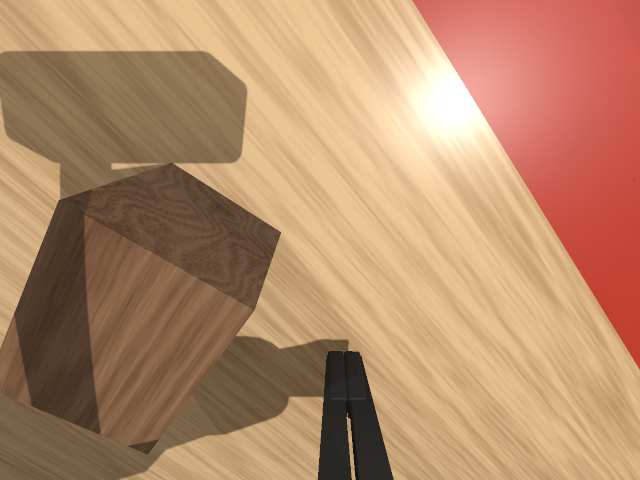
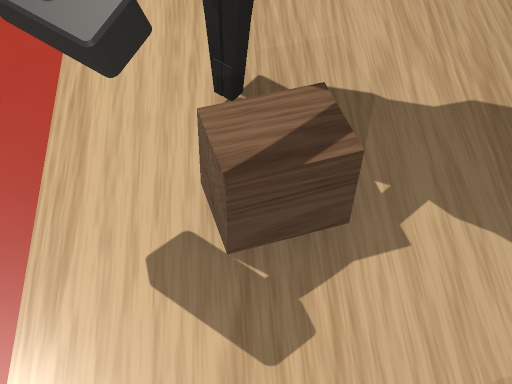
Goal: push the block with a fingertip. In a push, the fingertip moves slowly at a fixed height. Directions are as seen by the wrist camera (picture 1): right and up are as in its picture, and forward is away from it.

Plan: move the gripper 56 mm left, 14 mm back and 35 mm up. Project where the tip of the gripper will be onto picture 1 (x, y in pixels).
[211, 288]

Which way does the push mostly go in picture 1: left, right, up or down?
left

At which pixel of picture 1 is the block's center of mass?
[160, 295]

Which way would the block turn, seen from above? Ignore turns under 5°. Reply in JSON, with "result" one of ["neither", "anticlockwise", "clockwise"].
{"result": "neither"}
